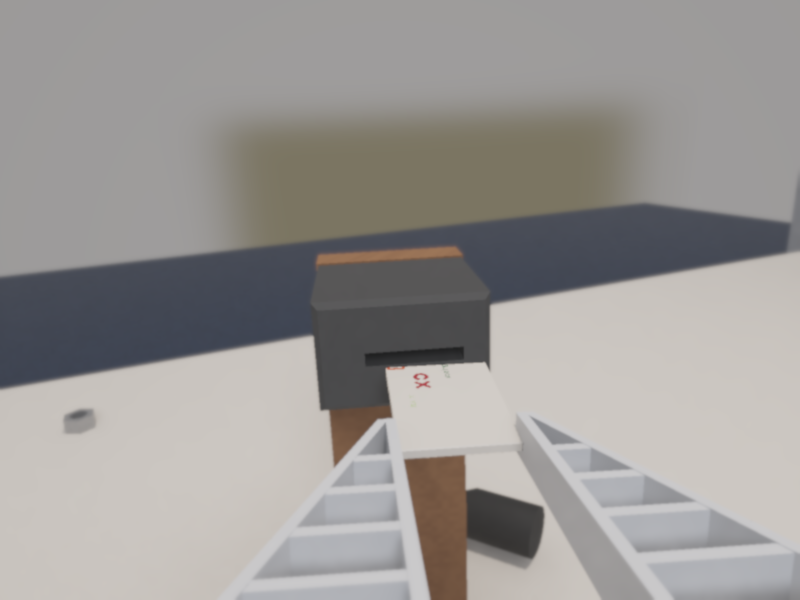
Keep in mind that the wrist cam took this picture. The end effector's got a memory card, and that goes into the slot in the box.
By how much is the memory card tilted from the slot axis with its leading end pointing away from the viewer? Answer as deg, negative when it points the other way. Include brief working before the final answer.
If it were straight, the memory card would be seen about 24° from end-on
It's seen about 31° from end-on
Its tail end leans 31 - 24 = 7° away from the viewer, so its leading end points toward the viewer
So: -7
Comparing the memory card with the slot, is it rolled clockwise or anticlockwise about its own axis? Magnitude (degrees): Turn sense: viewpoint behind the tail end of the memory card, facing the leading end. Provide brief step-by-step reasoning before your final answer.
Across its leading end, its midline runs from [385, 371] to [484, 366]
Matched to the slot, that would run from [385, 372] to [484, 364]
So it's rolled about 2° clockwise
So: 2° clockwise
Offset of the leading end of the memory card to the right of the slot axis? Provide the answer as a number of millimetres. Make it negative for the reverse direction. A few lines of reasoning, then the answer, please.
Leading end at [435, 368], slot at [414, 356]
Gap along the axis ≈ 10.2 mm
Pushed straight in, it lands at [430, 353]
Its miss has a component of 15.6 px to the right
Scale that way ≈ 3.9 px/mm
Offset = 15.6 / 3.9 = 4.0 mm
So: 4.0
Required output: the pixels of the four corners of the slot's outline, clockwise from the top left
[364, 353], [463, 346], [464, 359], [365, 366]
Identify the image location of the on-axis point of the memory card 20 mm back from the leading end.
[450, 415]
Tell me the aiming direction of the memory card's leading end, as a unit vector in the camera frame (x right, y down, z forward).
[-0.10, -0.38, 0.92]
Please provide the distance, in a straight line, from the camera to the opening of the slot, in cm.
15.2 cm
